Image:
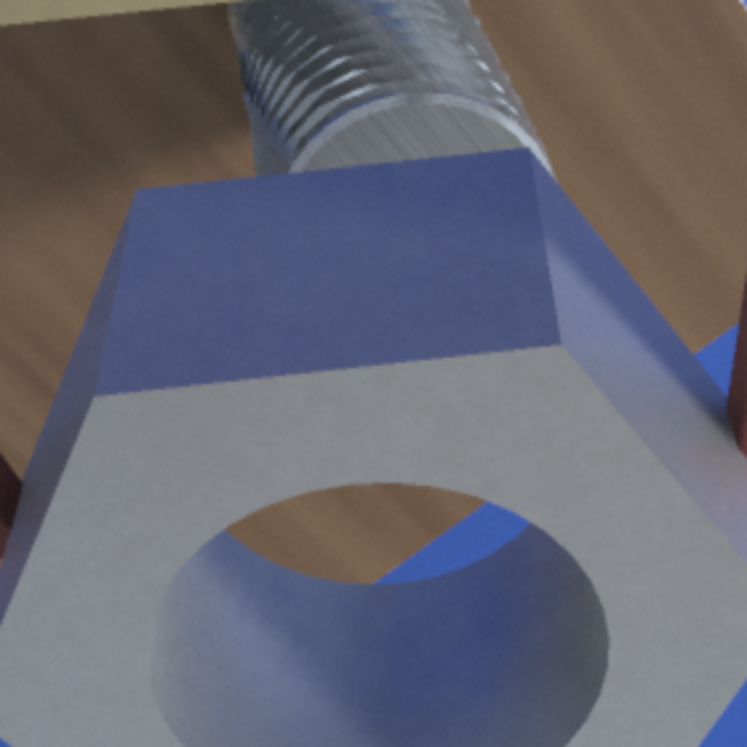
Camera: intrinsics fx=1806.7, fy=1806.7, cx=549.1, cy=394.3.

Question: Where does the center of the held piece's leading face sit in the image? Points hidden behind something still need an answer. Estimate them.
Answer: [377, 436]
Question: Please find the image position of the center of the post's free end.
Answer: [420, 232]
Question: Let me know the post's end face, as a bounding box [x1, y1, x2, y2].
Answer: [282, 103, 553, 351]
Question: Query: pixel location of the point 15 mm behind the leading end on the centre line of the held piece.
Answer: [380, 596]
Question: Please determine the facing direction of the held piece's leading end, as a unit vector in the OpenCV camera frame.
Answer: [-0.09, -0.58, 0.81]
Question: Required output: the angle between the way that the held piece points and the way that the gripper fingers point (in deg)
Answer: 61.5
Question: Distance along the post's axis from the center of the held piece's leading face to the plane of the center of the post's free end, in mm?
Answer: 33 mm
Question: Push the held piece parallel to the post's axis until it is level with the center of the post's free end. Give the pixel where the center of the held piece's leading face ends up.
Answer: [323, 215]
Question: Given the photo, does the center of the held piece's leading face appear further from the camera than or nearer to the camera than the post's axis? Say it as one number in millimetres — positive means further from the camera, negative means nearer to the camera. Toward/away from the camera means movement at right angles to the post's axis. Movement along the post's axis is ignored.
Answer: -4
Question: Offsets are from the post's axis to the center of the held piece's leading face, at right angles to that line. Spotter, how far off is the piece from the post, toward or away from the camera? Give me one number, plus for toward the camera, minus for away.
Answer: +4 mm
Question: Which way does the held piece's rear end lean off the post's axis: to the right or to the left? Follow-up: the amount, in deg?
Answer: 7.8° left
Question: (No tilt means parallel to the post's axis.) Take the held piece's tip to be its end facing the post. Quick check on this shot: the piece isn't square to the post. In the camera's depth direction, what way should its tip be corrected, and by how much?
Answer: Away from the camera, 2.7°
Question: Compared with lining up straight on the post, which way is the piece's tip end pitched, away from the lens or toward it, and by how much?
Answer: Toward the lens, 2.7°
